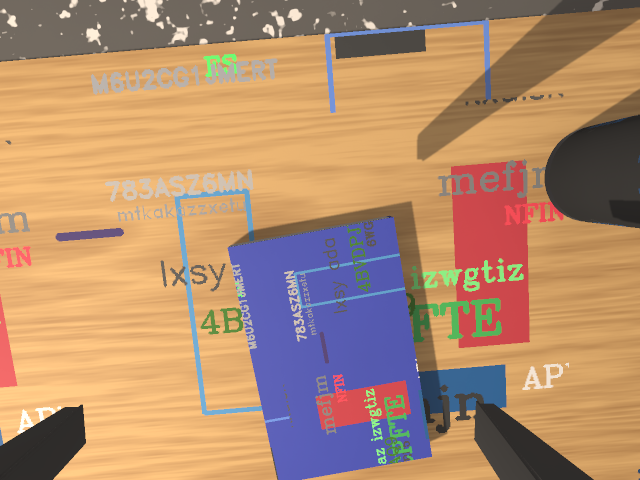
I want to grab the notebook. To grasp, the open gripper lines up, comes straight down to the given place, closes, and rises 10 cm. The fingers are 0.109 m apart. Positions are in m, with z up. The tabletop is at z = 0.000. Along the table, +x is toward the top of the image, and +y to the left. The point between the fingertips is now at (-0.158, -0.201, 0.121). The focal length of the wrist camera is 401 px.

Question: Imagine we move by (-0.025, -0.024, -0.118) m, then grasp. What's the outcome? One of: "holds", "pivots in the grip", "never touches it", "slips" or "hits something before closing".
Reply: holds

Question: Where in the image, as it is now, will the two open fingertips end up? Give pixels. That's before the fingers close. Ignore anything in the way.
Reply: (245, 345) and (433, 344)

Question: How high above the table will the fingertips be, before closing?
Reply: 0.004 m

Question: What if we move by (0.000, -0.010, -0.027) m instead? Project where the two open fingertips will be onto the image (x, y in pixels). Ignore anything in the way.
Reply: (158, 379) and (472, 376)

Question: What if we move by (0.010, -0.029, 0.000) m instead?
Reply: (188, 388) and (581, 384)

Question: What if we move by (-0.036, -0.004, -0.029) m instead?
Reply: (147, 472) and (448, 468)

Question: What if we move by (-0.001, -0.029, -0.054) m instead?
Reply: (229, 350) and (492, 348)
